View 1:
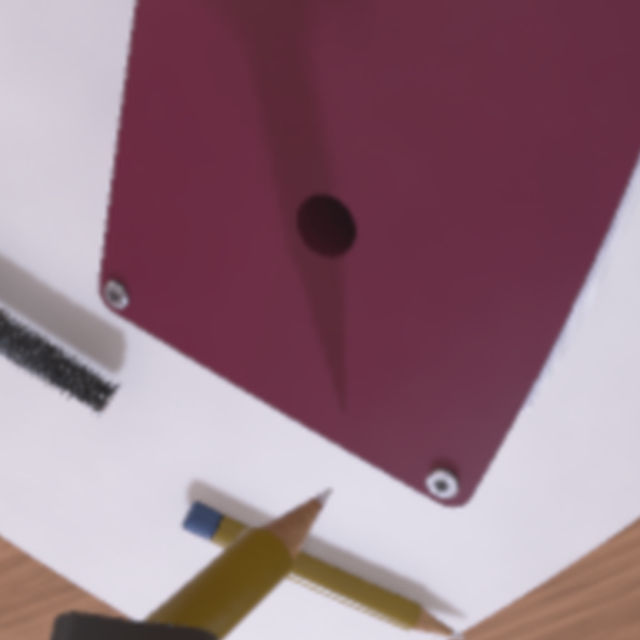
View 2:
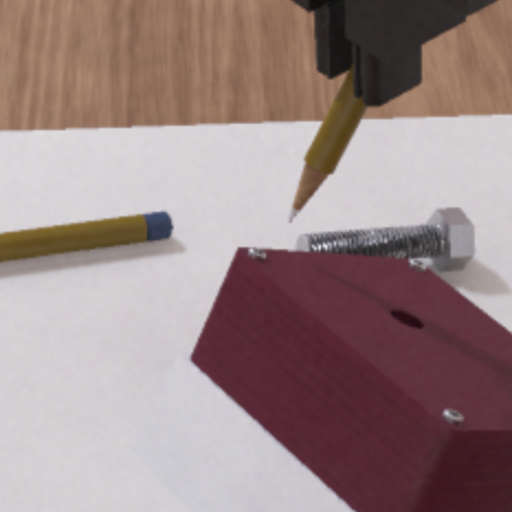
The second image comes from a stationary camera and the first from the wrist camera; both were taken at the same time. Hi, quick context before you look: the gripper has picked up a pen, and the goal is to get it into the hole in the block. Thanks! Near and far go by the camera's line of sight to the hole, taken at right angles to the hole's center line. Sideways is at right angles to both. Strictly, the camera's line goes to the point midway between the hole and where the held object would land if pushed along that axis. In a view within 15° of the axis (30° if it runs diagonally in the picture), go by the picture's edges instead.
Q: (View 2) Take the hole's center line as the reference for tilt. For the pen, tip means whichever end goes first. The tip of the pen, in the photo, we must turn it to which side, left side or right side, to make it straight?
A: right
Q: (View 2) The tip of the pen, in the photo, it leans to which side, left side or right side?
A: left
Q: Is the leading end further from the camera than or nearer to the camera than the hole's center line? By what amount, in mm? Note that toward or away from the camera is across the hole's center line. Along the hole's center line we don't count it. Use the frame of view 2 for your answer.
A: Further, 12.1 mm
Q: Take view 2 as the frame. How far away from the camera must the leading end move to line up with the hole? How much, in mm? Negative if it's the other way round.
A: -12.1
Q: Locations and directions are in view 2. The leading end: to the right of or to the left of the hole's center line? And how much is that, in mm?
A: Left, 42.4 mm
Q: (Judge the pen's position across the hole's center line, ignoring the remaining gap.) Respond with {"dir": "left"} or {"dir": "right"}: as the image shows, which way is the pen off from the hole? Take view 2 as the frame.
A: {"dir": "left"}
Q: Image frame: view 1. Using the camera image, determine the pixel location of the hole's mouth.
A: x=325, y=226
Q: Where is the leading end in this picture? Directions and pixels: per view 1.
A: x=330, y=490
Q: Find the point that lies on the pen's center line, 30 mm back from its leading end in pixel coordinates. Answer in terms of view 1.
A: x=223, y=593
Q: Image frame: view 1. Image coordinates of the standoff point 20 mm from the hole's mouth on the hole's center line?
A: x=257, y=276
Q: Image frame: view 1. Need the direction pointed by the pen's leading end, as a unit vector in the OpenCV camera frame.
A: [0.64, -0.28, 0.71]
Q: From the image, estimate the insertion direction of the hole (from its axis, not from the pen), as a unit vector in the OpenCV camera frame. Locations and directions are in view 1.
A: [0.61, -0.34, 0.72]
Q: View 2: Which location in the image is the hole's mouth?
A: x=407, y=319
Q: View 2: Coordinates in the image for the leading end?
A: x=289, y=222
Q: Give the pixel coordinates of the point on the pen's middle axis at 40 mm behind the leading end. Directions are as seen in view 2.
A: x=351, y=103
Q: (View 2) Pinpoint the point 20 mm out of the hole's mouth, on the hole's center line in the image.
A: x=435, y=258
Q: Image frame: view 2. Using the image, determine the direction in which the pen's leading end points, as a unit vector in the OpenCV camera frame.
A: [-0.42, 0.85, 0.33]
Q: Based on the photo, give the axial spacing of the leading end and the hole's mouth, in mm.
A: 7.9 mm
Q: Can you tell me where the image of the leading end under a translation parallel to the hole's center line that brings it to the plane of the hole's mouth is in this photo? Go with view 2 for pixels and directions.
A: x=278, y=246
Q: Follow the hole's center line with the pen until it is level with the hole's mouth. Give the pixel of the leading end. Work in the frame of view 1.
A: x=351, y=464
